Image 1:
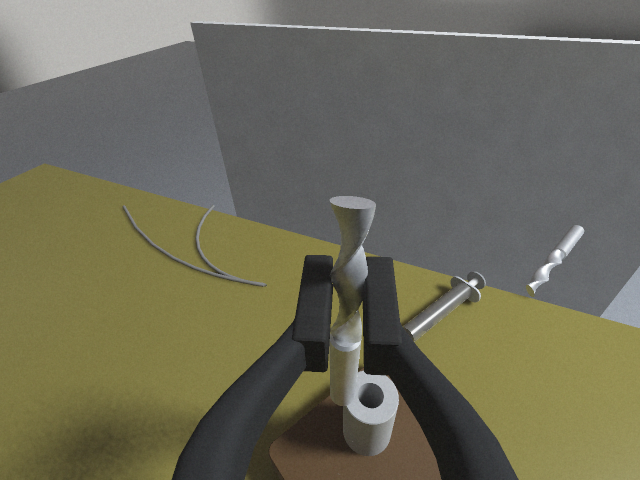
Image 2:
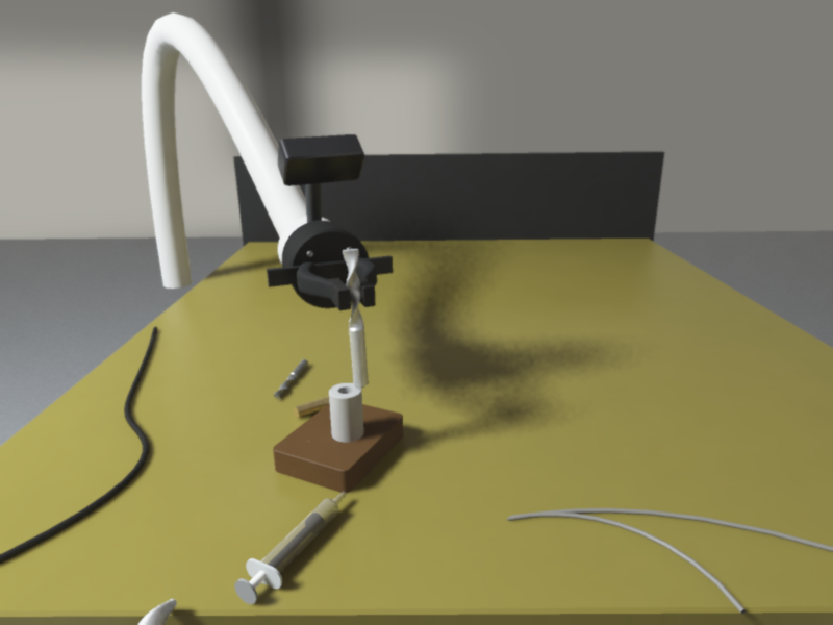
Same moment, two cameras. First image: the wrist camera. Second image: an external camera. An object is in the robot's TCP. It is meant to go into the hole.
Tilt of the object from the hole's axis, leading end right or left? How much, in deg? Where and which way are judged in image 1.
Left, 1.3°
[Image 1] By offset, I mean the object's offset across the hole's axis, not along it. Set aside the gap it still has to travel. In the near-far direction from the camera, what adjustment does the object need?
Move it farther from the camera.
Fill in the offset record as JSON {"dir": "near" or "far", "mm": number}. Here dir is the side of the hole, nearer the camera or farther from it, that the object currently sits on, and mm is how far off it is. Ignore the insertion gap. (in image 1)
{"dir": "near", "mm": 1.8}
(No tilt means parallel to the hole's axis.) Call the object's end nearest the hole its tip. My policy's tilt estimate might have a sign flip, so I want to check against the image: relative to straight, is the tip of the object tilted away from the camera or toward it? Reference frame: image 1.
The tip is tilted away from the camera.
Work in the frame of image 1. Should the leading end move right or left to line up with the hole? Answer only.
Right
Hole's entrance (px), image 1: (370, 395)
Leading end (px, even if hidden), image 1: (342, 394)
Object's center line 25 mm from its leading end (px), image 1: (343, 367)
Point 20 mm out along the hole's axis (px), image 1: (373, 372)
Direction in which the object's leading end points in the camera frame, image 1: [0.01, 0.74, 0.67]
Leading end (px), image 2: (361, 385)
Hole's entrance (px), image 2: (345, 390)
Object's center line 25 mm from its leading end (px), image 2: (358, 355)
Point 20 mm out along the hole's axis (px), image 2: (344, 366)
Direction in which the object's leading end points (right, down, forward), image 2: [0.04, 0.95, 0.31]
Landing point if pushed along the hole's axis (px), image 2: (361, 386)
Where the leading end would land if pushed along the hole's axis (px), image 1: (342, 395)
